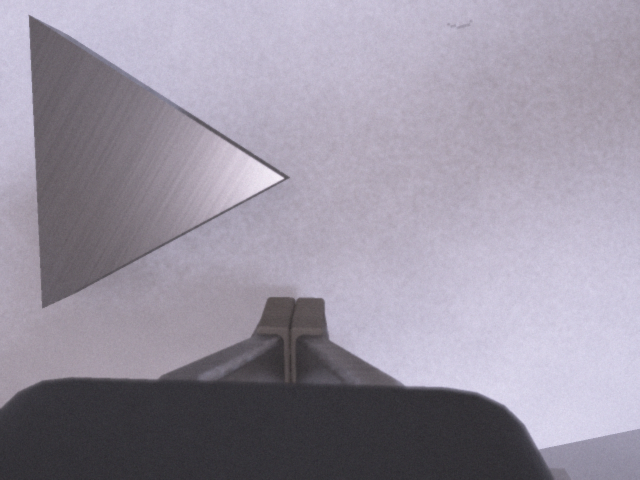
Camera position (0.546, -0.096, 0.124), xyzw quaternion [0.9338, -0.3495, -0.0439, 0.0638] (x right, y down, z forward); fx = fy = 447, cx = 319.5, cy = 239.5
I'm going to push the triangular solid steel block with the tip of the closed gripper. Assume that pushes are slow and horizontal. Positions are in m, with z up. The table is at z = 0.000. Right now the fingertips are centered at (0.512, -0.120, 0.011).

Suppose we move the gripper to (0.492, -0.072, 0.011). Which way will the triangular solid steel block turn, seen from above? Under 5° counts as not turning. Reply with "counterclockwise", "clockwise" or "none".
clockwise

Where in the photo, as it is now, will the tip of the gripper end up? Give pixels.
(114, 241)

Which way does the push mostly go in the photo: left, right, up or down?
left

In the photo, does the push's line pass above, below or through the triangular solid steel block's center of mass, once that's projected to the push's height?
Below it

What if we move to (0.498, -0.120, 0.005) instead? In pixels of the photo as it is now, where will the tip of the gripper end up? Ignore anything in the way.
(263, 351)

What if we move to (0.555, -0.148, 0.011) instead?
(496, 302)
